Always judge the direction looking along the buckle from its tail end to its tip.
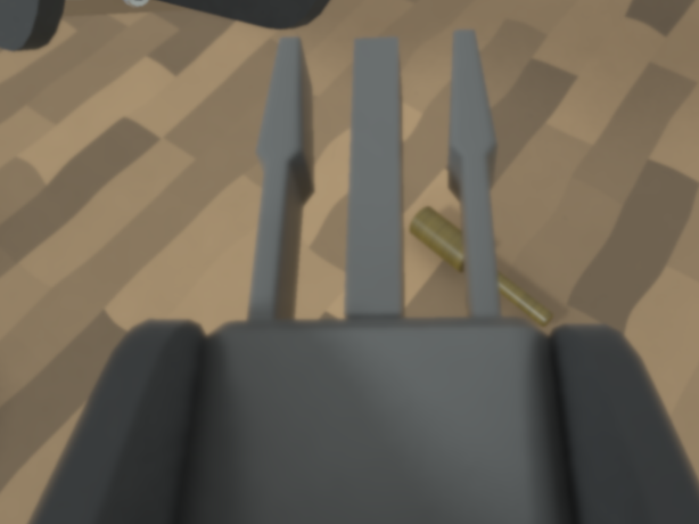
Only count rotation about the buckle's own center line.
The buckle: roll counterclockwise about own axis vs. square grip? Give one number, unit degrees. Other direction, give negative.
4
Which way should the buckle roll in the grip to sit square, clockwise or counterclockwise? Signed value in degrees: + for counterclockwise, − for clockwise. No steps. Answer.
-4
